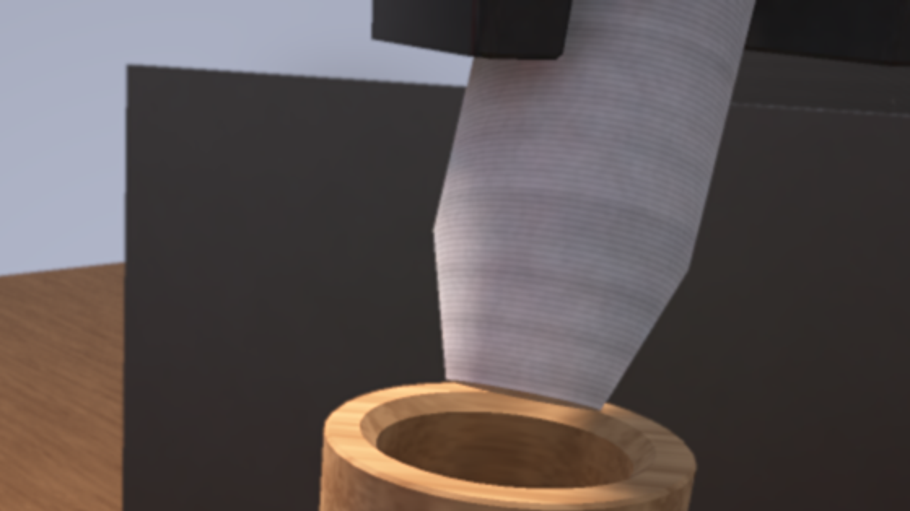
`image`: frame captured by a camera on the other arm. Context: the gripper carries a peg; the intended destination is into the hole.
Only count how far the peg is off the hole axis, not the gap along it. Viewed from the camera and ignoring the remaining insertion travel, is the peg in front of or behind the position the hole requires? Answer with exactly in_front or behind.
behind
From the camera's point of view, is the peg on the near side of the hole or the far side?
The far side.
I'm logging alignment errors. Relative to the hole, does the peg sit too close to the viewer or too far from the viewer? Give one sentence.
It sits too far from the viewer.
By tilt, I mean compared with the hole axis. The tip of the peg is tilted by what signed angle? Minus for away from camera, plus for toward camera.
+19°
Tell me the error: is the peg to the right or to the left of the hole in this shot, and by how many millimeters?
To the right, 1.3 millimeters
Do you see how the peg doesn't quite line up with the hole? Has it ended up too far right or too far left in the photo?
It's ended up too far right.
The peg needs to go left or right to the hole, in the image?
Left
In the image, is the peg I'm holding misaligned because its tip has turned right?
No
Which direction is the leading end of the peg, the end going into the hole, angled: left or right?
left
